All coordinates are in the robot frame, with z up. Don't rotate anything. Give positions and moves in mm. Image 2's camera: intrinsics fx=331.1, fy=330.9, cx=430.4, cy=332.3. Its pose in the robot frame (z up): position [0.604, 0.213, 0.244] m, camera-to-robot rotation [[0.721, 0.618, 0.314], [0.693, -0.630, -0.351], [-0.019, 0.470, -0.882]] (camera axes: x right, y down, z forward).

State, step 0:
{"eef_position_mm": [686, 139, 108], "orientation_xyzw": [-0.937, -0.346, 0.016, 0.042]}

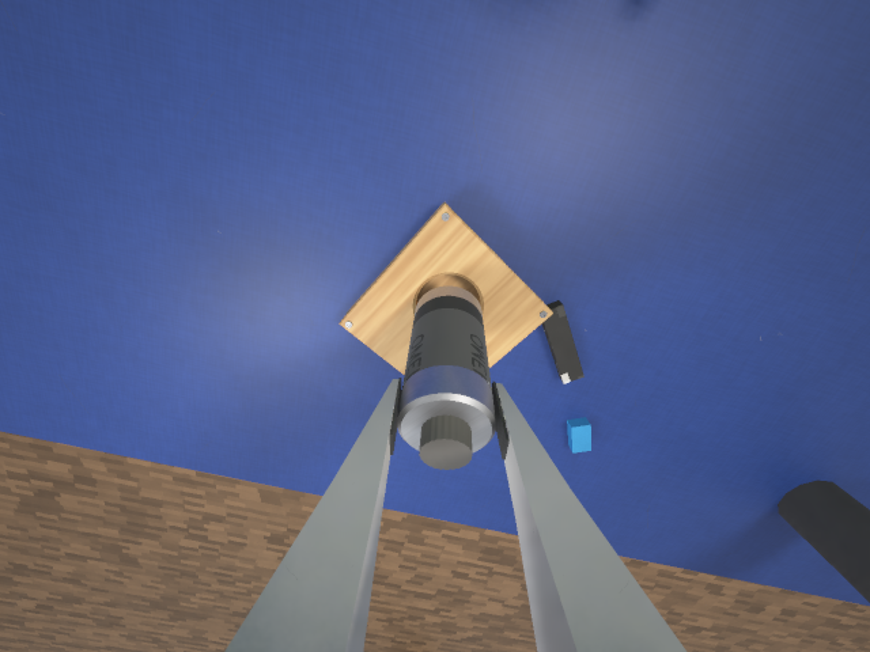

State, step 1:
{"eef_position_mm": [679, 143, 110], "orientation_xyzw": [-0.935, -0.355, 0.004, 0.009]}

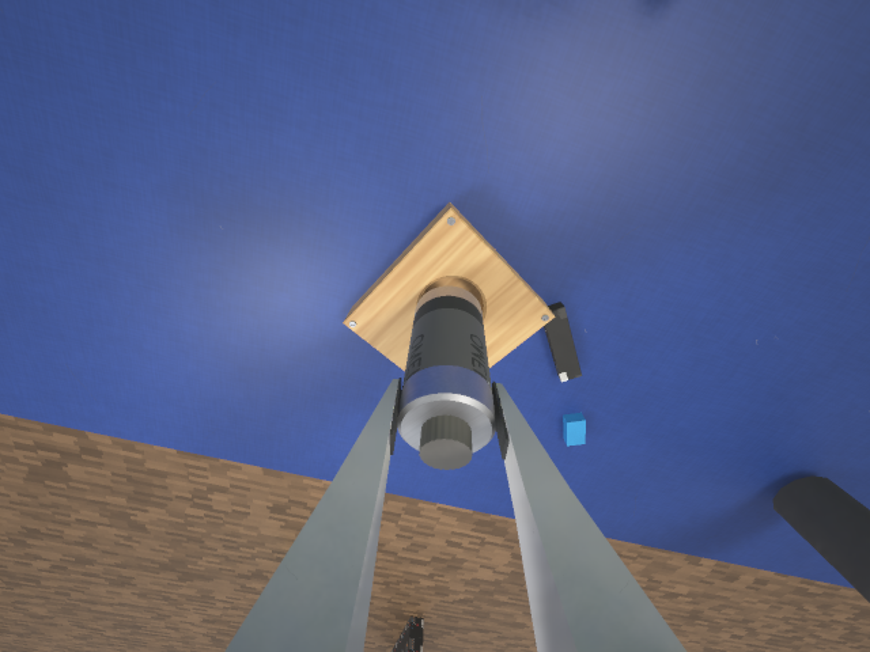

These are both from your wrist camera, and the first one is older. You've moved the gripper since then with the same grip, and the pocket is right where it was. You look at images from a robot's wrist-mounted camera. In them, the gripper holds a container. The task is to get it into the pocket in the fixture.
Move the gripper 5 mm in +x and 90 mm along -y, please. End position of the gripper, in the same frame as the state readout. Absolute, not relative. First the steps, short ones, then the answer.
Now at [679, 143, 110]
Move by [5, -90, 0]
x: 679 + 5 = 684
y: 143 - 90 = 53
z: 110 + 0 = 110
Answer: [684, 53, 110]
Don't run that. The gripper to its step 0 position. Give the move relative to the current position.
[7, -4, -2]
